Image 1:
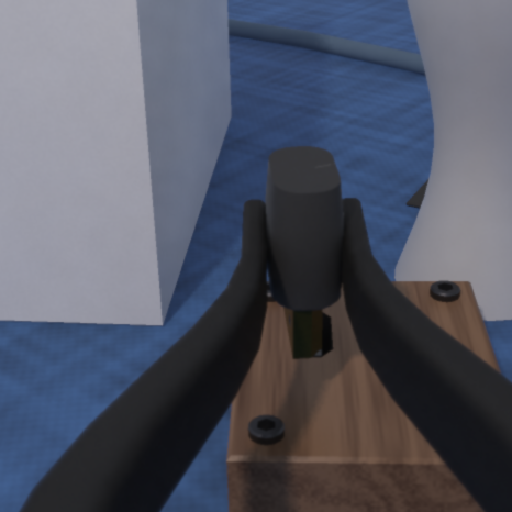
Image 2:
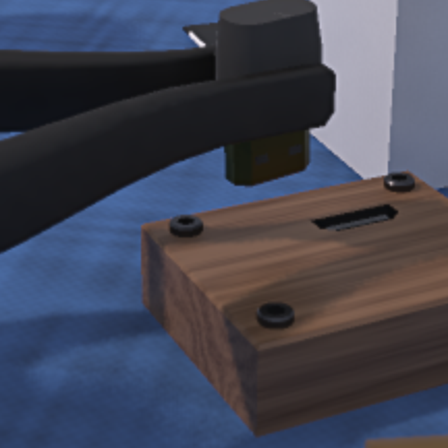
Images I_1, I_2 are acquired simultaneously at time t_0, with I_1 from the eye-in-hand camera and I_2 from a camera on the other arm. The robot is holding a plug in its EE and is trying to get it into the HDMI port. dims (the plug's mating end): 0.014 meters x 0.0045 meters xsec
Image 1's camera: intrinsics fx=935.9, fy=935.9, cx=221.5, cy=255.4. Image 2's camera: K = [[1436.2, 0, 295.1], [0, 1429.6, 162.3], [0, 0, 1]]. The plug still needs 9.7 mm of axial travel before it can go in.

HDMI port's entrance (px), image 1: x=316, y=332
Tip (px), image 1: x=302, y=331
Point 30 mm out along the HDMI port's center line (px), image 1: x=318, y=169
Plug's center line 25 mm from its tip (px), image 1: x=303, y=182
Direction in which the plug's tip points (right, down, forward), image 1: [0.04, 0.86, 0.51]
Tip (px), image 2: x=271, y=174
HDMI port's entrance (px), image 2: x=357, y=218
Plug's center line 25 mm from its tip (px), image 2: x=268, y=23
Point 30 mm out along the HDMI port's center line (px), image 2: x=366, y=44
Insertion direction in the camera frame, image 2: [-0.03, 0.91, 0.41]
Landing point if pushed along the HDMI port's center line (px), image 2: x=270, y=229
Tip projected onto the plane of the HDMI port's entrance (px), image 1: x=302, y=383
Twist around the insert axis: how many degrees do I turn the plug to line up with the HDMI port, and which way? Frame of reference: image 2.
6°, clockwise
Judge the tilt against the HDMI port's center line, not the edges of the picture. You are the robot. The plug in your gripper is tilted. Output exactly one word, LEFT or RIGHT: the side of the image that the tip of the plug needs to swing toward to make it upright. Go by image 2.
LEFT
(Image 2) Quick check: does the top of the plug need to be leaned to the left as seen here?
No.
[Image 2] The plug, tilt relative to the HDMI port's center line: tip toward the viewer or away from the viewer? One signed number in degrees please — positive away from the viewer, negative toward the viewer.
1
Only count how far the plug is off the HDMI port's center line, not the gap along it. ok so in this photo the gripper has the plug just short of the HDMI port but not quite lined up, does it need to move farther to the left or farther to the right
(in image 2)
farther to the right
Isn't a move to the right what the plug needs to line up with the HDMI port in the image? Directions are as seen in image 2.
Yes
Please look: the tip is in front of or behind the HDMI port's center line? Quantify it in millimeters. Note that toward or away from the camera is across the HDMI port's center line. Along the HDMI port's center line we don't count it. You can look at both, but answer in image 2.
In front, 5.0 mm
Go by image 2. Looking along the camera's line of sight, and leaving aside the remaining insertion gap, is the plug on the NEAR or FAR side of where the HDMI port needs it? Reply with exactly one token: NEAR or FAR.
NEAR
